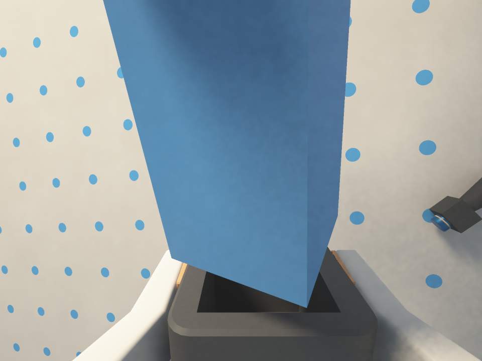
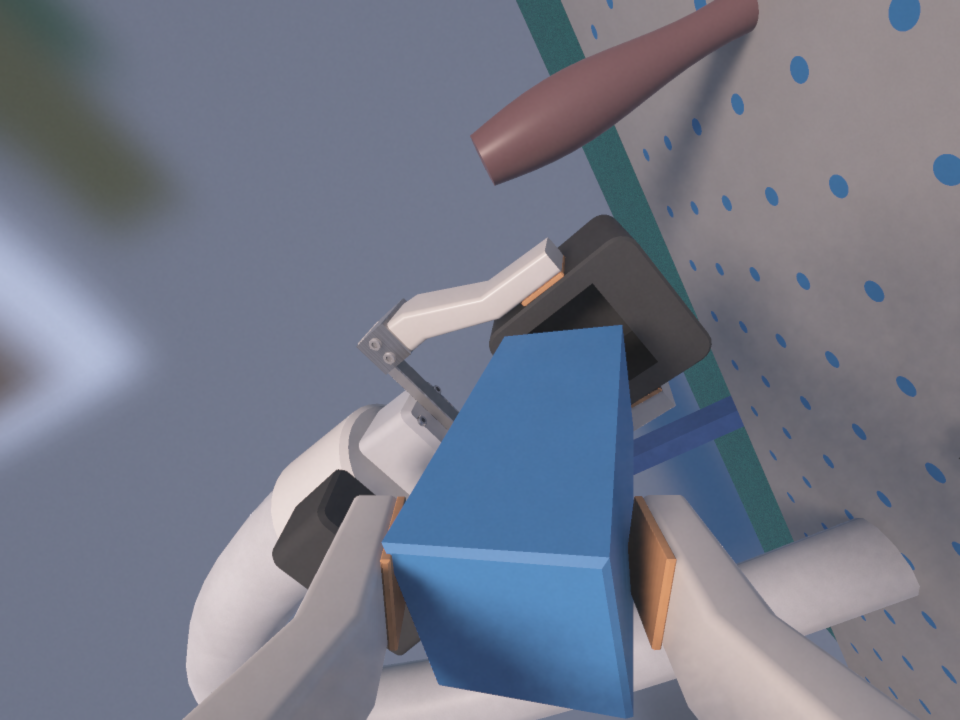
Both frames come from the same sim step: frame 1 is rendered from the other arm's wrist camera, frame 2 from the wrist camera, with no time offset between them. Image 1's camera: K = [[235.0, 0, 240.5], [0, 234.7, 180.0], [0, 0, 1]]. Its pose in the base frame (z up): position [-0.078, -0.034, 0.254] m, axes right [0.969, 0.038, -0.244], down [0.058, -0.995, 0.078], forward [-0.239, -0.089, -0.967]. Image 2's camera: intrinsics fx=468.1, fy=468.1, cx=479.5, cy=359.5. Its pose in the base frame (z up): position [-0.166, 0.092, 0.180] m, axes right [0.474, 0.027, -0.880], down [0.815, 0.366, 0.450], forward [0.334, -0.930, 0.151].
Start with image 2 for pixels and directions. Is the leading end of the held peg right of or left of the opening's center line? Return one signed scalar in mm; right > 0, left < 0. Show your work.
Tip at (569, 381), opening at (581, 355)
Gap along the axis ≈ 15.3 mm
Pushed straight in, it lands at (567, 362)
Its miss has a component of 15.4 px left
Scale that way ≈ 2.66 px/mm
Offset = 15.4 / 2.66 = 5.8 mm
Answer: -5.8
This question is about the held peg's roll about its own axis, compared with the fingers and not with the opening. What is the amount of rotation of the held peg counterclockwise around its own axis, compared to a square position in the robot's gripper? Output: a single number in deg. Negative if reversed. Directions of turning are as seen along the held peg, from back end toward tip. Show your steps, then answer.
Across its tip, its midline runs from (519, 384) to (624, 377)
Square in the fingers, that would run from (518, 374) to (624, 388)
So it's rolled about 13° counterclockwise
Answer: 13
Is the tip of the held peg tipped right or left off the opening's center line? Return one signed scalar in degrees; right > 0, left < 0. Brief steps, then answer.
Tip at (569, 381)
50 mm back along its center line: (547, 471)
If it were straight, that would be at (581, 471)
The difference has a component of 33.7 px left
At about 3.85 px/mm, that's 33.7 / 3.85 = 8.8 mm
Its back end leans asin(8.8 / 50) = 10° that way, so its tip points right
Answer: 10
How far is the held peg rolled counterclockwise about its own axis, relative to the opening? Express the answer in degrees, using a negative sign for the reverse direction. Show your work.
Across its tip, its midline runs from (519, 384) to (624, 377)
Matched to the opening, that would run from (530, 405) to (614, 353)
So it's rolled about 30° clockwise
Answer: -30
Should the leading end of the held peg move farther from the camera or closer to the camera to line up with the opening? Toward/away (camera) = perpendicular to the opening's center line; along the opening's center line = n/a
Closer
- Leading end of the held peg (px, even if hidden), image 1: (261, 238)
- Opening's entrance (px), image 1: (262, 269)
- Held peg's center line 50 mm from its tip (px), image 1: (247, 67)
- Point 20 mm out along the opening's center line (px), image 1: (263, 217)
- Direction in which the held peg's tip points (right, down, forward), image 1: [0.10, 0.92, 0.37]
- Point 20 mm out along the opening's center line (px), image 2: (586, 380)
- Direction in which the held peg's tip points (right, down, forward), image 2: [0.28, -0.44, 0.86]
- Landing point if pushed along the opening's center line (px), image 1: (260, 279)
